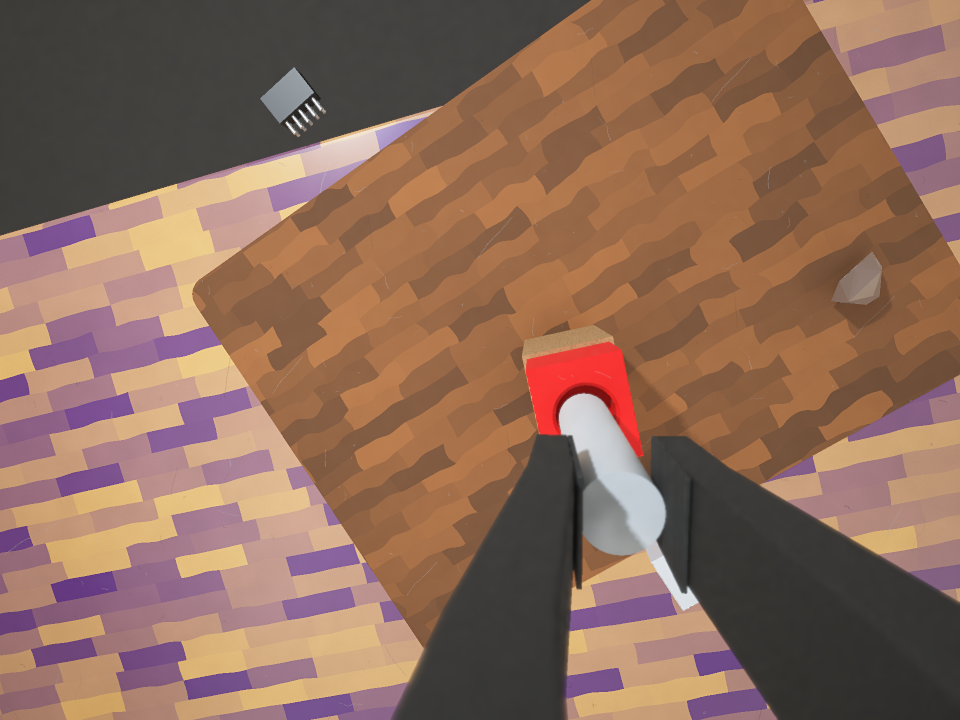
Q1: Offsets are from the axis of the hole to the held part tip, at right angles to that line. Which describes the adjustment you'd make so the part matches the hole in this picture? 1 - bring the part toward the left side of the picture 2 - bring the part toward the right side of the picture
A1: 2
